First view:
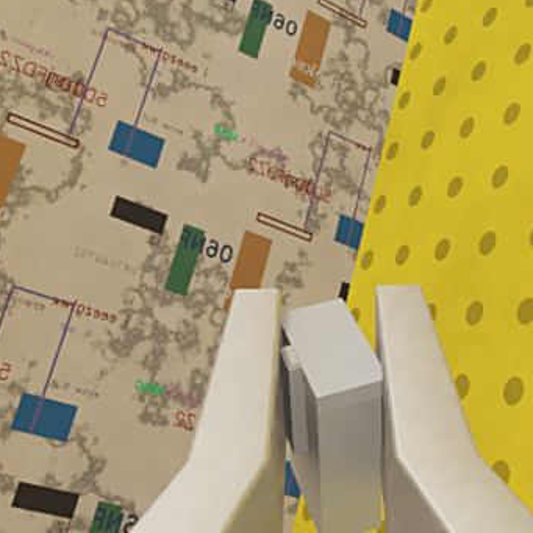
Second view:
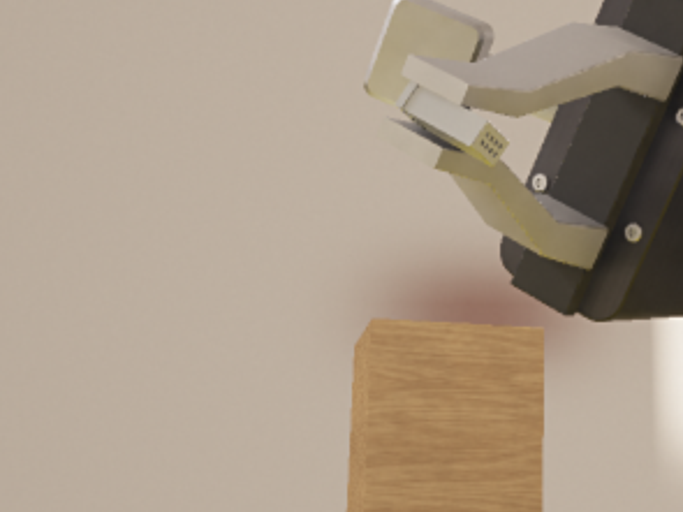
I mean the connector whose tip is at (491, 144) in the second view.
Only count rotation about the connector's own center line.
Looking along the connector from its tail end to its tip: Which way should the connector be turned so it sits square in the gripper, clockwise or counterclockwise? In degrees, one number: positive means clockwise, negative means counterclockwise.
19
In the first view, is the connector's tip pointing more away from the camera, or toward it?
away
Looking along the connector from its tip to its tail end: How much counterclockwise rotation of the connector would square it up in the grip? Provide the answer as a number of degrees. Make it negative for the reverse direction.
19
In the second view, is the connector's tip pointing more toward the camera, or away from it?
toward
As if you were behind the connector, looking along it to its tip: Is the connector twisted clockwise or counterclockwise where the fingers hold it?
counterclockwise
